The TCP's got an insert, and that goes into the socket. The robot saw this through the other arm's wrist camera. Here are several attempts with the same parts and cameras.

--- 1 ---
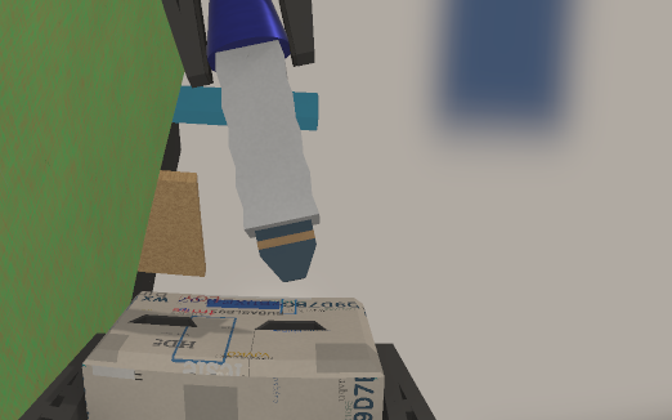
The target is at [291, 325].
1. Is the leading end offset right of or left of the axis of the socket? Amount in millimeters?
Right, 1 mm
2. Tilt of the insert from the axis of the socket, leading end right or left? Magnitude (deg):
Right, 12°
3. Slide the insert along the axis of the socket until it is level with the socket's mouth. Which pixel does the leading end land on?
[294, 328]

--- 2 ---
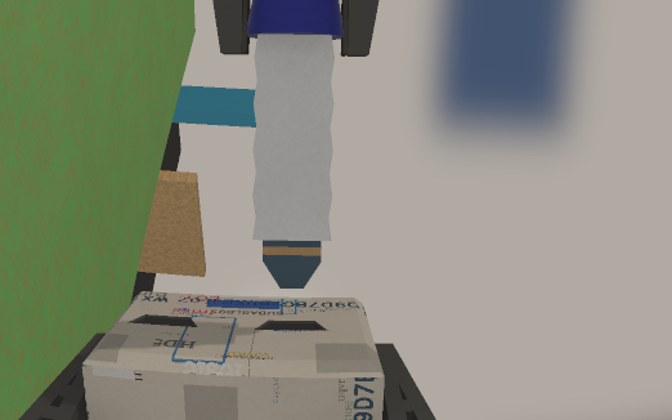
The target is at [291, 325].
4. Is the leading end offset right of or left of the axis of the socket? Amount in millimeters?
0 mm
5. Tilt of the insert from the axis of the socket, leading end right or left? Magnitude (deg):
0°
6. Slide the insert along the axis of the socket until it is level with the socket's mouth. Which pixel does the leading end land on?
[291, 325]

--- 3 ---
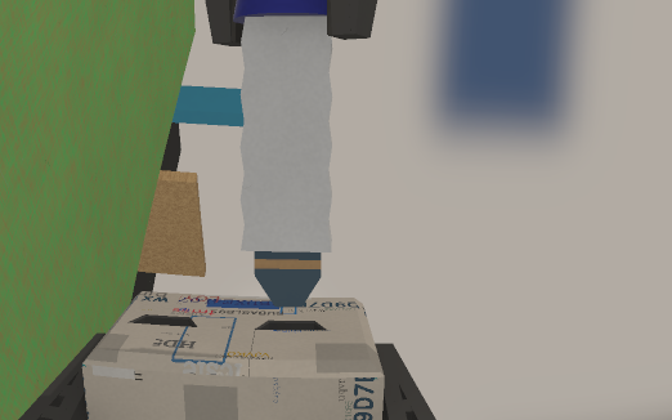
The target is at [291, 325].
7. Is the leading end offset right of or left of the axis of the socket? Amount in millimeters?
Left, 1 mm
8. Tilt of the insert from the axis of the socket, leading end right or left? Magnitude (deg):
Right, 1°
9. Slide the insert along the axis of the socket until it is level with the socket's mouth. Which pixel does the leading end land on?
[288, 356]

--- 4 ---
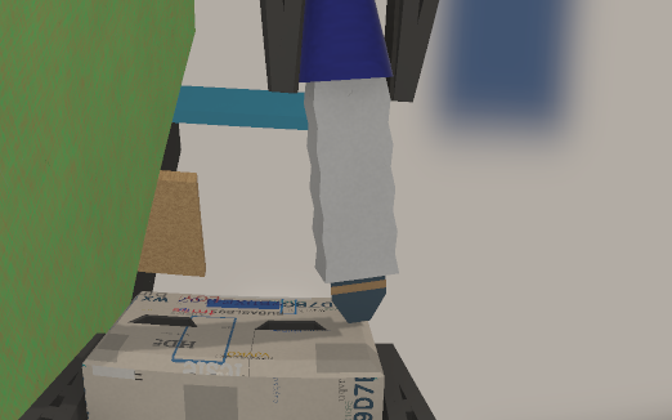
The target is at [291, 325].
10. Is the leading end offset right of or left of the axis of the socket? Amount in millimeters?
Right, 14 mm
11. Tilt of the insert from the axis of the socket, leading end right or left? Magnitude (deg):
Right, 5°
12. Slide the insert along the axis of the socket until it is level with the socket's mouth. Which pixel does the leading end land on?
[358, 322]

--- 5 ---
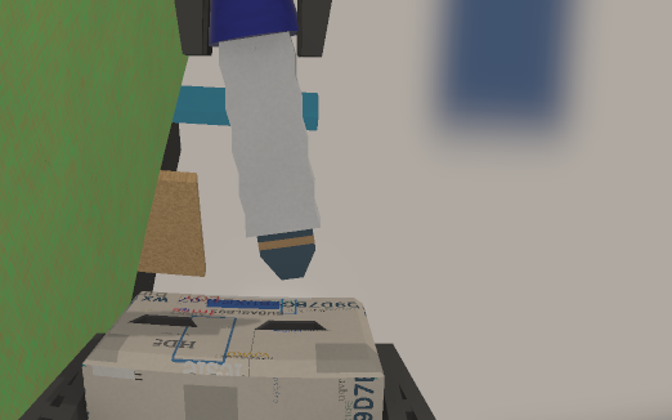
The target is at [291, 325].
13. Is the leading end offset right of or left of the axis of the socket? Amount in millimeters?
0 mm
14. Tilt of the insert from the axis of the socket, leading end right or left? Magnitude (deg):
Right, 9°
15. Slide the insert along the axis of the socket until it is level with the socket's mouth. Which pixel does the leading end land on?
[292, 317]

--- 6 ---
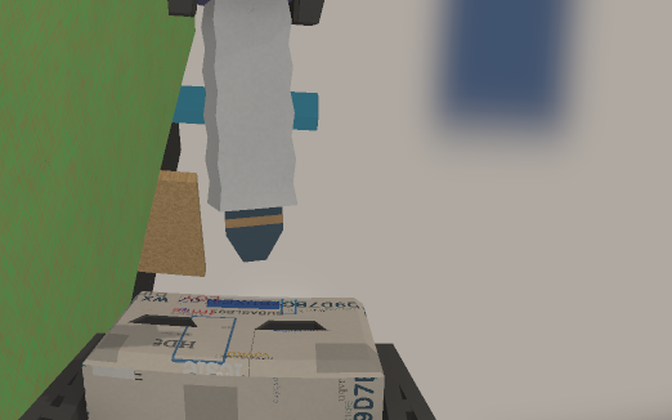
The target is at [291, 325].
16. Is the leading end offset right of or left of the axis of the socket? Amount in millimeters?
Left, 7 mm
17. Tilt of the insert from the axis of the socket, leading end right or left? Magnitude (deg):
Right, 3°
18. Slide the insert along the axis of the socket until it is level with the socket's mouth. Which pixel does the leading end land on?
[254, 330]

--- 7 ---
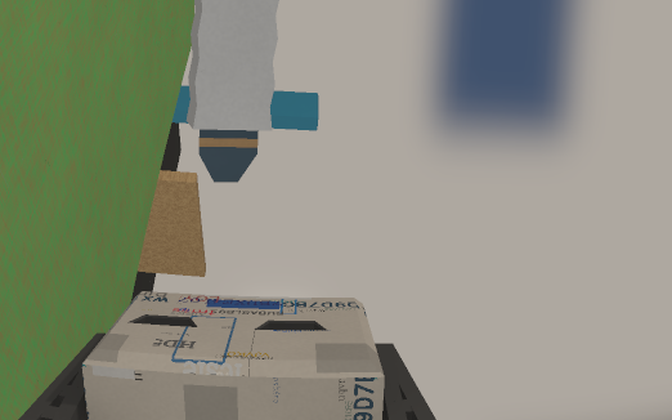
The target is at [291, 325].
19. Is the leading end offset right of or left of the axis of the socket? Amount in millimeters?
Left, 13 mm
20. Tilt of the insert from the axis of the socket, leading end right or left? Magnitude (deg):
Left, 2°
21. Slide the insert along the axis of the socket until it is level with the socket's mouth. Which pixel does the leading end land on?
[226, 324]
